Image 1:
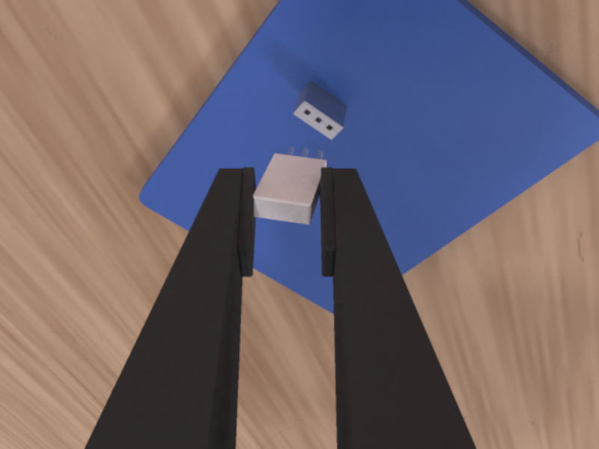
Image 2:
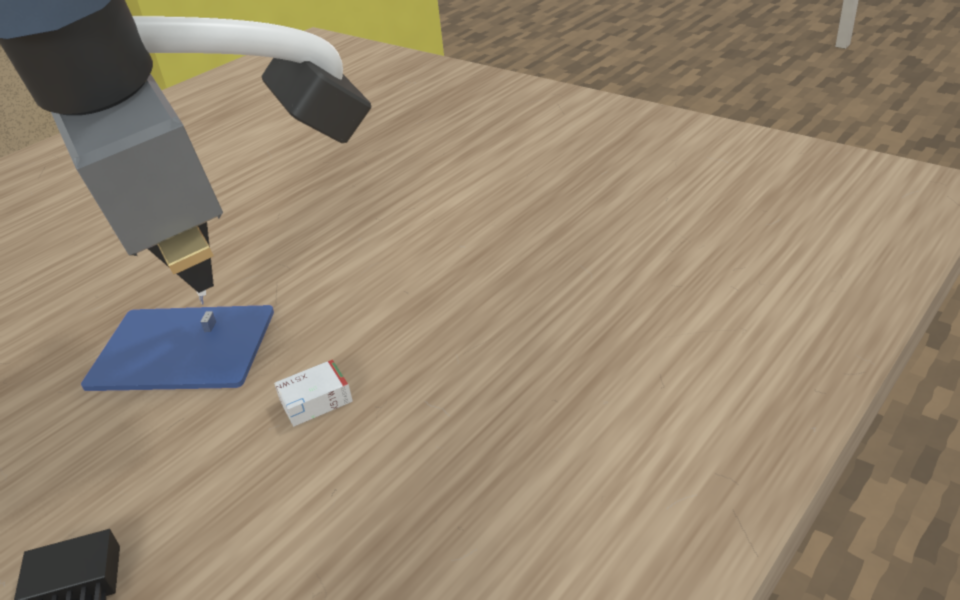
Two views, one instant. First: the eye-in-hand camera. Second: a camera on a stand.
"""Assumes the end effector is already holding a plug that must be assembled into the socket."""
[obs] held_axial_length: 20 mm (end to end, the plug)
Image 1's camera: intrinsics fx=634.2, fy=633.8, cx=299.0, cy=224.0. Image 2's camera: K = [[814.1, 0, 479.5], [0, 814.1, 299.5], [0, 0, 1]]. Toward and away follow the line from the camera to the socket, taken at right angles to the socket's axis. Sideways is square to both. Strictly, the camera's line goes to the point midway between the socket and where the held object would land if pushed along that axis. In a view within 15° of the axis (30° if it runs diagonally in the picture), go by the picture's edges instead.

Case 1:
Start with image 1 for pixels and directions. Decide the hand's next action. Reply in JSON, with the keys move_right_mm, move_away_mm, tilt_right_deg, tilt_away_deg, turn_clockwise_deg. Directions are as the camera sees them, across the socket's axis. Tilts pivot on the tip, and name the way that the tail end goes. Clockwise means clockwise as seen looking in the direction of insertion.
{"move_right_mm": 0.7, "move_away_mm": 0.0, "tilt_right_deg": 4, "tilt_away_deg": 12, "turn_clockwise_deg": 34}

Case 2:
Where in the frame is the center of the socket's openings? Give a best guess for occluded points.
(318, 120)

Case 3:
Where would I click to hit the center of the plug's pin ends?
(306, 150)

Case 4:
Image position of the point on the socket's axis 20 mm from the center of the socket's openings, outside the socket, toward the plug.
(300, 194)

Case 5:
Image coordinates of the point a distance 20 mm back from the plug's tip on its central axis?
(281, 209)

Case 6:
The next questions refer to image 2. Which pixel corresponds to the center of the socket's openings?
(206, 316)

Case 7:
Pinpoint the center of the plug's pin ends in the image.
(201, 302)

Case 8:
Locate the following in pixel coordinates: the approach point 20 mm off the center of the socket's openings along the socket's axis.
(195, 285)

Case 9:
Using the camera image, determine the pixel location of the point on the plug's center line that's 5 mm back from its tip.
(200, 293)

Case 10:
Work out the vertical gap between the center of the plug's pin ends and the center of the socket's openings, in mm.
9 mm

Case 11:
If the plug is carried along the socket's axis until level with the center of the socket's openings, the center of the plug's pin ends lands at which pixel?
(206, 315)

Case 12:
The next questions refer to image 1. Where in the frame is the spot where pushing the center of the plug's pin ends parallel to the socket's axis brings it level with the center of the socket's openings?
(314, 119)

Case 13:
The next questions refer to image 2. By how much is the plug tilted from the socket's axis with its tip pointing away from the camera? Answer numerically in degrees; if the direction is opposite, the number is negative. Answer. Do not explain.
-2.7
